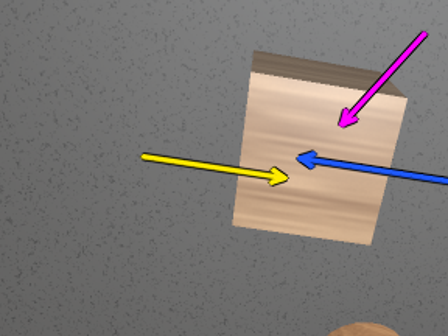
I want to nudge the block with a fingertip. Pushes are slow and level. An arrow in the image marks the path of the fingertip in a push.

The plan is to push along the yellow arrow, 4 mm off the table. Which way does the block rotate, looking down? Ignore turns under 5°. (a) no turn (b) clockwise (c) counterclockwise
c
